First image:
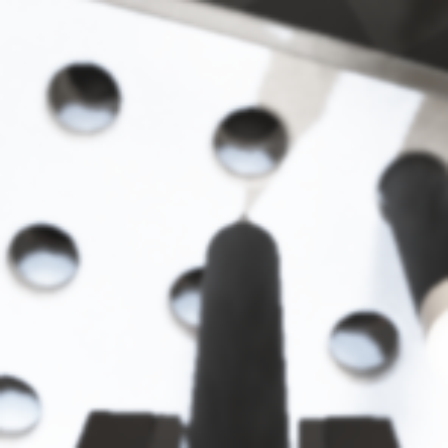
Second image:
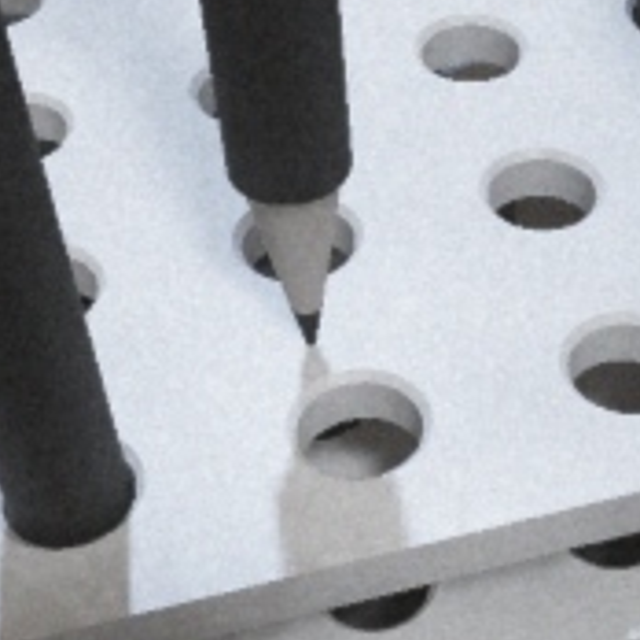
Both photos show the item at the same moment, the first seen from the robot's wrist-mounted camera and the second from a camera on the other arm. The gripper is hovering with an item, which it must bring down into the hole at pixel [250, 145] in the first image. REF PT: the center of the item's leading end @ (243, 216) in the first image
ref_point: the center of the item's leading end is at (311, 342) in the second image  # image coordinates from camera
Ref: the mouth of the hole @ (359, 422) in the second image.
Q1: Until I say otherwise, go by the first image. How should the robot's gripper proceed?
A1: Move the item 1 mm to the right and 11 mm toward the top of the picture. Then guide it straight in.
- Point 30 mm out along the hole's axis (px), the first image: (250, 194)
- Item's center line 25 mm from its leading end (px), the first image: (242, 263)
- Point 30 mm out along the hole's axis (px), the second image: (335, 167)
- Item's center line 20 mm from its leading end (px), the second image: (291, 181)
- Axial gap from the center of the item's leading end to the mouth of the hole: 0 mm
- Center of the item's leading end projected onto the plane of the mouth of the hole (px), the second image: (311, 343)
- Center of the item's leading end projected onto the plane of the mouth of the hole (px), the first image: (243, 216)

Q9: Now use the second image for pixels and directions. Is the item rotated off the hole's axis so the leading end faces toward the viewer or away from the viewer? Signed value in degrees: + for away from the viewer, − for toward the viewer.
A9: 0
